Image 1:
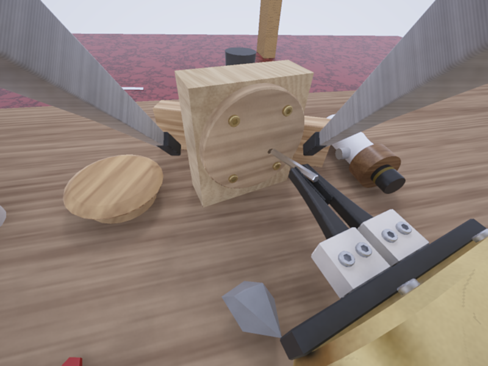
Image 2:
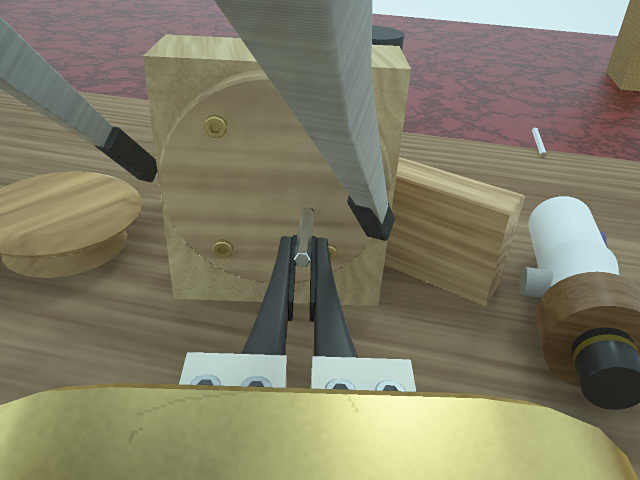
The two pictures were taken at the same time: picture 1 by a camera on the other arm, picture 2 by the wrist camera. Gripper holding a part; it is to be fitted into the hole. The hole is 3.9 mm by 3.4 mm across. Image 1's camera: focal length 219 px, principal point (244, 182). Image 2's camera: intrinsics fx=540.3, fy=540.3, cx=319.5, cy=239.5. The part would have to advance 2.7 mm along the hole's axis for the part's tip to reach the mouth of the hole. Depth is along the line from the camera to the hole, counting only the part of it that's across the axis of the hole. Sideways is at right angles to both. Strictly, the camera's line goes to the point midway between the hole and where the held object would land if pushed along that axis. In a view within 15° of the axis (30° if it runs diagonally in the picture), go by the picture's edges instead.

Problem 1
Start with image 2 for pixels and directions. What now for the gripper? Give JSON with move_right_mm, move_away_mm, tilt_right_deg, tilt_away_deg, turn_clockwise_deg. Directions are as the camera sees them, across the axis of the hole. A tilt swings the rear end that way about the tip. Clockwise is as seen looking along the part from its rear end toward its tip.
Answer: {"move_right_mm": 0.2, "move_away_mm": 1.7, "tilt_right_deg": 1, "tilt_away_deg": 14, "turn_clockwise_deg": 0}
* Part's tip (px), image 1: (272, 151)
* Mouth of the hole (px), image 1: (270, 151)
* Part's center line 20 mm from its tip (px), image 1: (293, 164)
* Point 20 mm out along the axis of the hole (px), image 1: (289, 171)
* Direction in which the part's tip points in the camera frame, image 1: [-0.42, -0.44, 0.79]
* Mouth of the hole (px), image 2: (308, 213)
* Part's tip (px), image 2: (307, 212)
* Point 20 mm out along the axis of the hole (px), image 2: (306, 253)
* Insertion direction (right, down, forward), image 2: [0.00, -0.54, 0.84]
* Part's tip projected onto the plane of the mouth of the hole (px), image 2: (307, 208)
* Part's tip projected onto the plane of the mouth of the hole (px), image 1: (270, 149)
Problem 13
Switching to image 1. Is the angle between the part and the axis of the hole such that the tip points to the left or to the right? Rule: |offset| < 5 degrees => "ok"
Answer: Left
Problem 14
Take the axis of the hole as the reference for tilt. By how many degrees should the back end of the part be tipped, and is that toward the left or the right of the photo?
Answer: 8°, toward the left.
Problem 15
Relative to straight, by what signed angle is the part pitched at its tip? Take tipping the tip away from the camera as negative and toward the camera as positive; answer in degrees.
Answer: -12°
